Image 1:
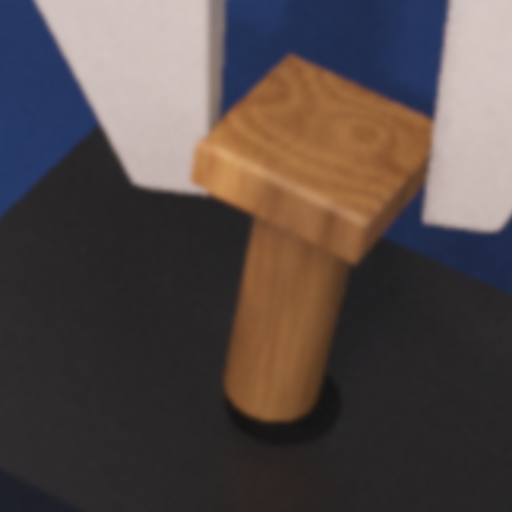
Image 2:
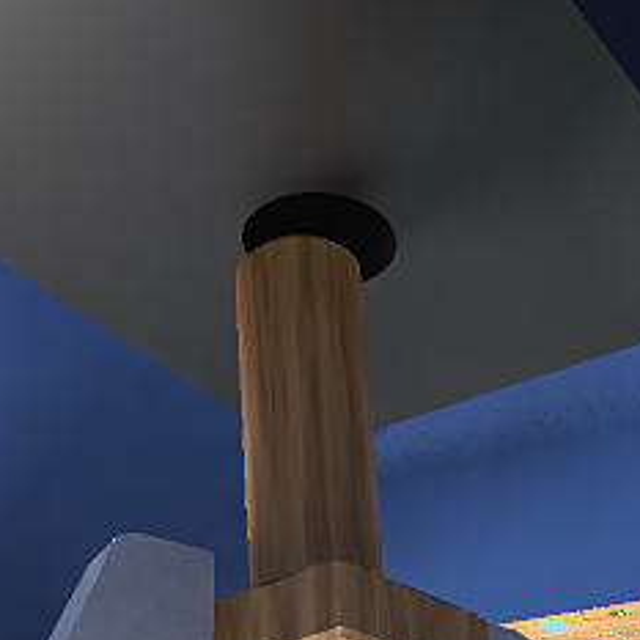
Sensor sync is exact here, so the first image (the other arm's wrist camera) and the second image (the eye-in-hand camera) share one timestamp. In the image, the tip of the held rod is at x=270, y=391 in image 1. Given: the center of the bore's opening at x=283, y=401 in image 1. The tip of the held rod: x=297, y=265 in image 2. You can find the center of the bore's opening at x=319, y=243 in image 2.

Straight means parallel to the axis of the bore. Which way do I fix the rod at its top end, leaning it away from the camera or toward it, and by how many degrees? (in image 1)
Toward the camera, 2°
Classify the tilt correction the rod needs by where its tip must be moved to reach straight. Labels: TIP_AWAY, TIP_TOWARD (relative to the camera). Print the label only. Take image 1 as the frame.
TIP_AWAY
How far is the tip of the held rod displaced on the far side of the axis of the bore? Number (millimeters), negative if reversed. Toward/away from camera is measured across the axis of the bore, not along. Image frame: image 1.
-0.6
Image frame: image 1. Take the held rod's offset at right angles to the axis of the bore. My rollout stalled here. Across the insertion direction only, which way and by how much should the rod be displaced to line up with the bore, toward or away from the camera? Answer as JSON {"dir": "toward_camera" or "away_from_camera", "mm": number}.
{"dir": "away_from_camera", "mm": 0.6}
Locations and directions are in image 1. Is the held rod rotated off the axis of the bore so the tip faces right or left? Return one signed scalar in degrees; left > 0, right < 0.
6
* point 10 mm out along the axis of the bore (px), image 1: x=287, y=333
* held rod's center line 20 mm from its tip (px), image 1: x=301, y=245
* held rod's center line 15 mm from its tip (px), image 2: x=308, y=443
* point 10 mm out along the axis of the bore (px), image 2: x=312, y=357
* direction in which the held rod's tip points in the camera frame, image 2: [-0.06, -0.95, 0.30]
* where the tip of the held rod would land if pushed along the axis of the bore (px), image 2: x=299, y=242
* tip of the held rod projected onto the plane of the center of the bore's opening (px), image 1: x=269, y=404
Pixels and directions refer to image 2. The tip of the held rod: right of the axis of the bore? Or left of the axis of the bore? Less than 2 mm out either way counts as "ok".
ok
